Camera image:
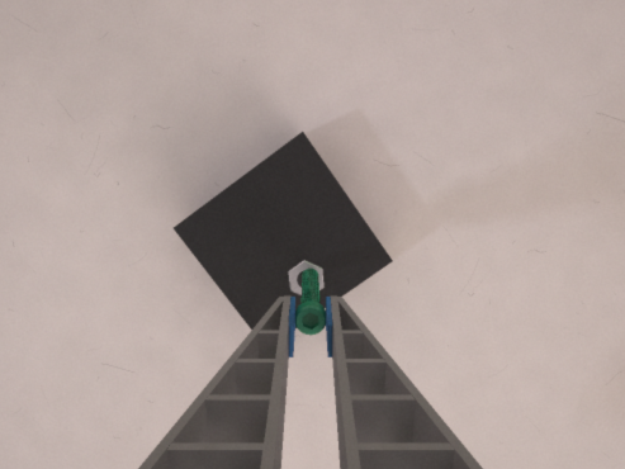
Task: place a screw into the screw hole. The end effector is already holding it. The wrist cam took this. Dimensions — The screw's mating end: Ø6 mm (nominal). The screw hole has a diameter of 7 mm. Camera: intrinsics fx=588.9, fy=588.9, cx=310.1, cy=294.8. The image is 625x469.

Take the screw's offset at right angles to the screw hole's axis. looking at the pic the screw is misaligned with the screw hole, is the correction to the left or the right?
to the left
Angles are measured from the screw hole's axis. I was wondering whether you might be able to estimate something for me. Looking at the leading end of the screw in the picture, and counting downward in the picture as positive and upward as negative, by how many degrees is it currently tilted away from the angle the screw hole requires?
-7.5°
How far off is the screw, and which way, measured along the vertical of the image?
3.3 mm toward the top
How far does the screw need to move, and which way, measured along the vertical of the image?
3.3 mm toward the bottom
